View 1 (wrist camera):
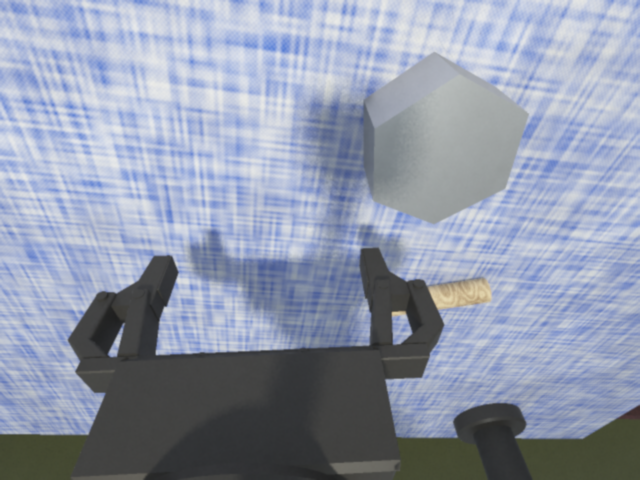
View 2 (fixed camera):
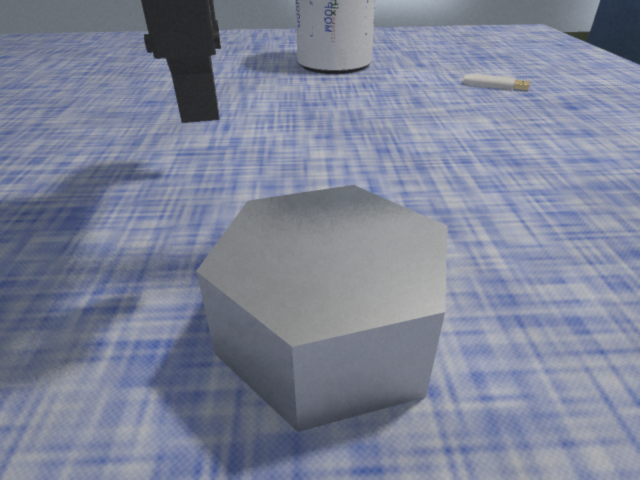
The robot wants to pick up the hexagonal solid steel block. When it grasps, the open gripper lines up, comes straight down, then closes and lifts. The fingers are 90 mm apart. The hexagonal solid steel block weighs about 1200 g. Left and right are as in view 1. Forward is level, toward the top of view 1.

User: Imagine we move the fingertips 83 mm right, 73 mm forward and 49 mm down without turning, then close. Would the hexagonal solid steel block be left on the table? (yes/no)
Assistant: yes

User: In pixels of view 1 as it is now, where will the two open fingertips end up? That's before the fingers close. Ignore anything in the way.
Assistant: (342, 71) and (534, 66)

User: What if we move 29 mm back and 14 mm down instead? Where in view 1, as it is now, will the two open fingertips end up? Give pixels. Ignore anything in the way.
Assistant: (196, 281) and (352, 275)

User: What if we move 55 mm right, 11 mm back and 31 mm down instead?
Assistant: (291, 236) and (445, 231)
